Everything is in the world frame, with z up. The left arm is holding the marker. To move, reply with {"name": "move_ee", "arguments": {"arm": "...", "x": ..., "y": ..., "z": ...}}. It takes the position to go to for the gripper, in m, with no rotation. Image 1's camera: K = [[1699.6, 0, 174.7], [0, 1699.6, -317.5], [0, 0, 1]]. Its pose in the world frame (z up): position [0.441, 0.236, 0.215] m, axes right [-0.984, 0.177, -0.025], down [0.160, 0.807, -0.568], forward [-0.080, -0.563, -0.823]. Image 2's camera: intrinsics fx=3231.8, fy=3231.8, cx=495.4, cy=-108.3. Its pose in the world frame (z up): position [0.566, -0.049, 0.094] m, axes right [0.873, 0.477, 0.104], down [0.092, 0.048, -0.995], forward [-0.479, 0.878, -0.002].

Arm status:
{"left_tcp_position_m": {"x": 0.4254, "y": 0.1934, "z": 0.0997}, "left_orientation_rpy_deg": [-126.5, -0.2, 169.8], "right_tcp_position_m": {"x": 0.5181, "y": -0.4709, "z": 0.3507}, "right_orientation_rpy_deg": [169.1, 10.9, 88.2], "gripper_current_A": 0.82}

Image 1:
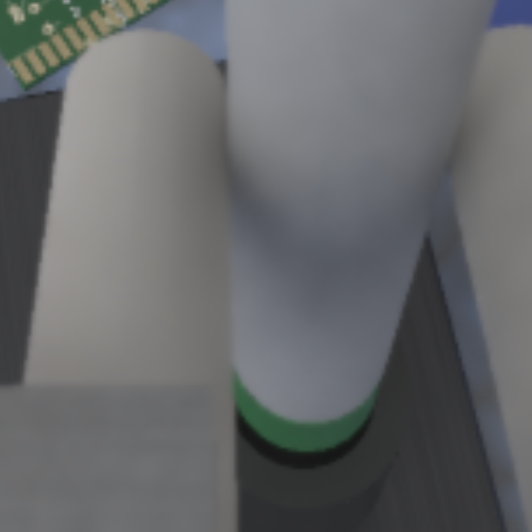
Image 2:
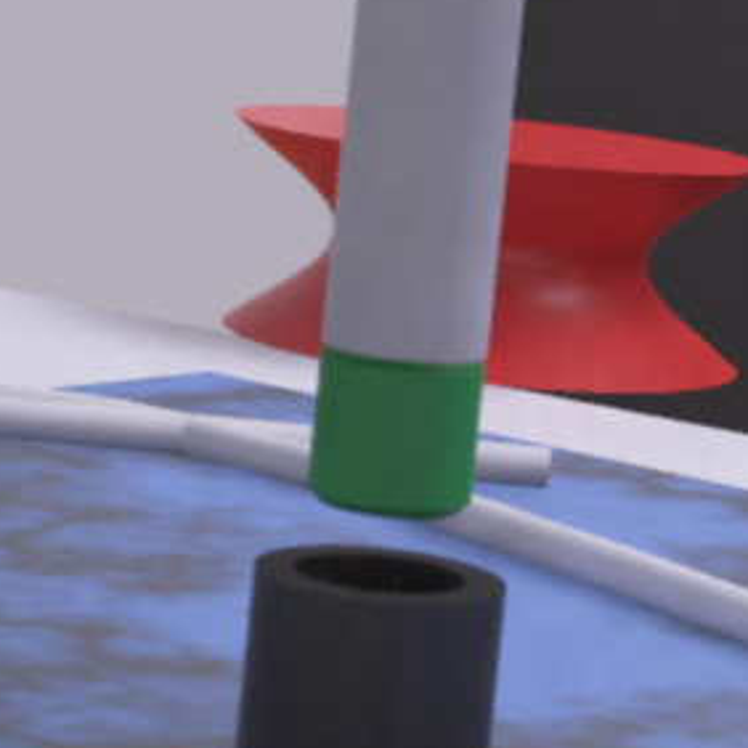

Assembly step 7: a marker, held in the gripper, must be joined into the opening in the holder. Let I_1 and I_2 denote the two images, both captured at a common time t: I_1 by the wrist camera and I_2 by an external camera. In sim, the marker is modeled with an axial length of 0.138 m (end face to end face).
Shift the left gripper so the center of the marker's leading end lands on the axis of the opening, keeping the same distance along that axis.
{"name": "move_ee", "arguments": {"arm": "left", "x": 0.4254, "y": 0.1933, "z": 0.0997}}

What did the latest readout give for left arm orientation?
[-126.5, -0.2, 169.8]
